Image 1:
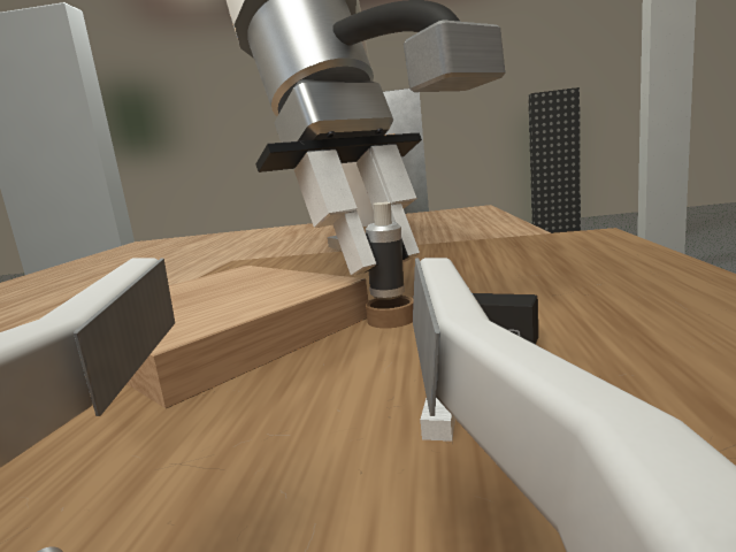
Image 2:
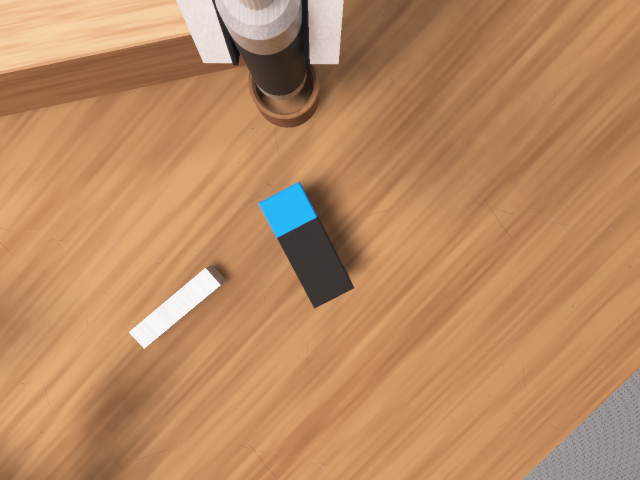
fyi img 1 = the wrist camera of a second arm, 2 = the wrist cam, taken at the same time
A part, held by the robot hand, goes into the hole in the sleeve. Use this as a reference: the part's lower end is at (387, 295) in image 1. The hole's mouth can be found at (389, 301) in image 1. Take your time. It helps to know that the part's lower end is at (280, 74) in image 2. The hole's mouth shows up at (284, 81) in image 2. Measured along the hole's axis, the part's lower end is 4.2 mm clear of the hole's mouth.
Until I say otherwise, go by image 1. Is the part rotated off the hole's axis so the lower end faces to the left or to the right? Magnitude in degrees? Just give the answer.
2 degrees left
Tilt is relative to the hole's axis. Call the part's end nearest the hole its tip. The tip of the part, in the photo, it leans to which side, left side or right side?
left
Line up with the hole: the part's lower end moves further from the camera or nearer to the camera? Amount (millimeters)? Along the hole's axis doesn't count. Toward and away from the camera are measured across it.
0.2 mm nearer
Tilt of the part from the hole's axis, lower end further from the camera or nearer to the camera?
further
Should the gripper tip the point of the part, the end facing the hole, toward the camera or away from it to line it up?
Toward the camera
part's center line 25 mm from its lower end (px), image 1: (384, 254)
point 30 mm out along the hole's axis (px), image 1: (384, 253)
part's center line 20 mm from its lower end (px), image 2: (272, 44)
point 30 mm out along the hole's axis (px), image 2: (270, 30)
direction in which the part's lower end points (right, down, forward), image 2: [-0.02, -0.13, 0.99]
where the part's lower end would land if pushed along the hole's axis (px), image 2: (282, 79)
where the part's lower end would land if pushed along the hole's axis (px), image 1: (388, 301)
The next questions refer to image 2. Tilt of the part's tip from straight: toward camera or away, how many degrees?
Away, 3°
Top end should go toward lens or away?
away
